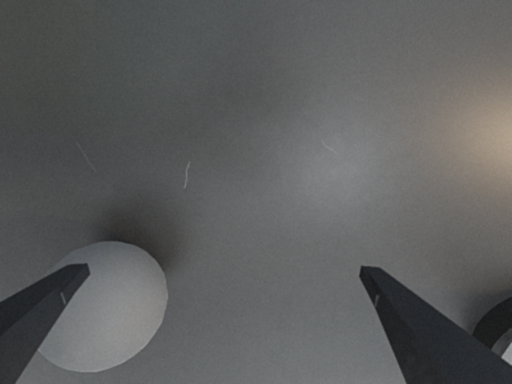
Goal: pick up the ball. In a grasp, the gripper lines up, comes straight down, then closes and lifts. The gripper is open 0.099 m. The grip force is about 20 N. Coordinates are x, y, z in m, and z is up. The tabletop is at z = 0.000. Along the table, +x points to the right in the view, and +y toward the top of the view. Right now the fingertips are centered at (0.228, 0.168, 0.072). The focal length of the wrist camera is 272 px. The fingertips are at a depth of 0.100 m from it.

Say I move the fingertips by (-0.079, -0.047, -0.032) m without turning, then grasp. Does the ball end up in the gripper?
Yes.
